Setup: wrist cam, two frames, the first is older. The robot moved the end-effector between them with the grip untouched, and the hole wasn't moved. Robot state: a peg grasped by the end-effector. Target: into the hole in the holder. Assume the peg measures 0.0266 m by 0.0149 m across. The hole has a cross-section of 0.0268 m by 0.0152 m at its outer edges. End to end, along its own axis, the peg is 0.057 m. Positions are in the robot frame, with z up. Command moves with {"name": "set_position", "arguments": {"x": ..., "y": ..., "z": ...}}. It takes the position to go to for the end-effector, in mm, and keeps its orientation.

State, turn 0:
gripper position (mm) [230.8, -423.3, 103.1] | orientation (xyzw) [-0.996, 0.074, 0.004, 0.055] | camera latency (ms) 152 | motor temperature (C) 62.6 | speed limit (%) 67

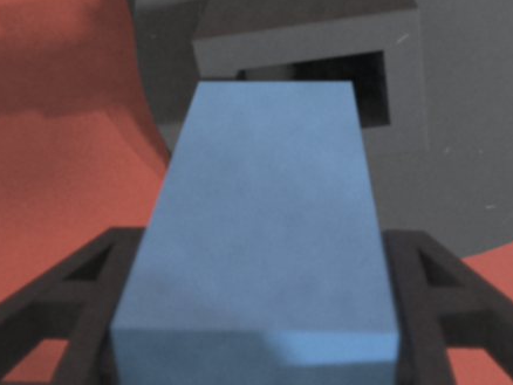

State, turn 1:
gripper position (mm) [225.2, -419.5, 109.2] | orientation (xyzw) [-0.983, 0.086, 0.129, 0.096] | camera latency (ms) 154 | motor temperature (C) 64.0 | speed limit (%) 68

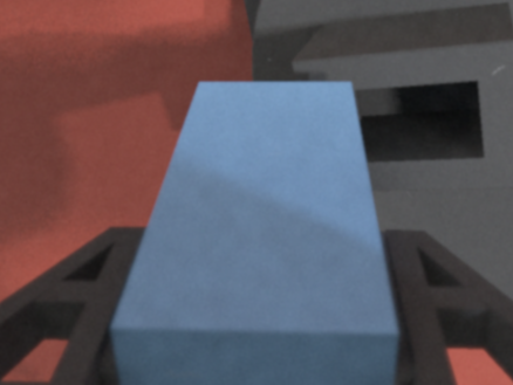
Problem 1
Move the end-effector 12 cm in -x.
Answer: {"name": "set_position", "arguments": {"x": 105.2, "y": -419.5, "z": 109.2}}
